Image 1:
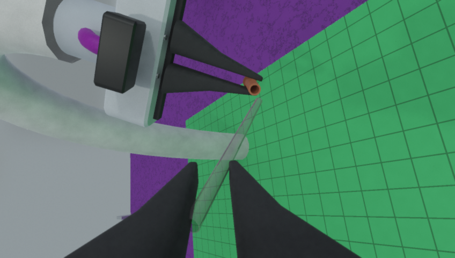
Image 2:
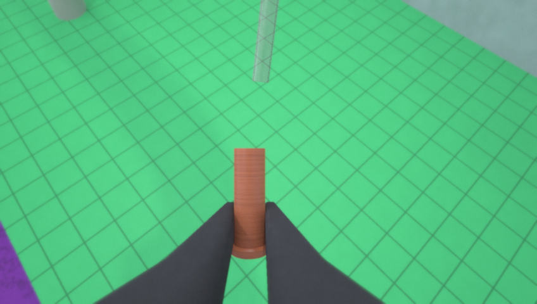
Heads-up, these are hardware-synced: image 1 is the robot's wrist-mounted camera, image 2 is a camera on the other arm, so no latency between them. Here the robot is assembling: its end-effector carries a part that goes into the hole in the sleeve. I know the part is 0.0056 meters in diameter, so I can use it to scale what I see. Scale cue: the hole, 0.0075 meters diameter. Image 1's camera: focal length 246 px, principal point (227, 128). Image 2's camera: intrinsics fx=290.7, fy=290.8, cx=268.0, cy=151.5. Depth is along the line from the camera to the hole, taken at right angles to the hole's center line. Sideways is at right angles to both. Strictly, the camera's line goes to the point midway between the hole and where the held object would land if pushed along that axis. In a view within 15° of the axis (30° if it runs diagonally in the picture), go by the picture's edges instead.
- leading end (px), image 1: (258, 101)
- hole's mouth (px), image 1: (254, 89)
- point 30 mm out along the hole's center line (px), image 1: (260, 98)
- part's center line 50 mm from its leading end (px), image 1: (245, 126)
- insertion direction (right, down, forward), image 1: [-0.04, -0.37, 0.93]
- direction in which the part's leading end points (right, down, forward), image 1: [0.27, -0.39, 0.88]
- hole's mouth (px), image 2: (249, 148)
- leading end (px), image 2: (260, 81)
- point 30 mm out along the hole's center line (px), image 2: (249, 56)
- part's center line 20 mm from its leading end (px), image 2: (268, 16)
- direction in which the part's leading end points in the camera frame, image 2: [-0.12, 0.95, 0.28]
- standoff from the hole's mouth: 2.22 cm
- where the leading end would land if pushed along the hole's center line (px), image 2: (260, 148)
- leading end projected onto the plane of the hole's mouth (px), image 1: (254, 93)
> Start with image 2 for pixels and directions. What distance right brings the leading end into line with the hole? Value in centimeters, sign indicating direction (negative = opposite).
-0.36
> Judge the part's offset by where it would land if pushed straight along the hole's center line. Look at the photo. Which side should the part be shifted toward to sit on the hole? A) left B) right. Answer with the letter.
A
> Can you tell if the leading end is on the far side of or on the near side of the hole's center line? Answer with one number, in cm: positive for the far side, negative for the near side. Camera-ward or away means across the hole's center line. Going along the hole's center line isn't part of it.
+0.11
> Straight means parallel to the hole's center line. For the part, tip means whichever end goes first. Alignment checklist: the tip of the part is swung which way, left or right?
left
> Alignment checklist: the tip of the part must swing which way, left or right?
right
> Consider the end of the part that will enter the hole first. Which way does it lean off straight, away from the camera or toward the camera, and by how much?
Away from the camera, 17°
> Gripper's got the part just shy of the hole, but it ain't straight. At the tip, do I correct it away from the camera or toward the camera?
Toward
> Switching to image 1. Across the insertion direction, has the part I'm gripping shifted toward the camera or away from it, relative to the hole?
It has shifted away from the camera.
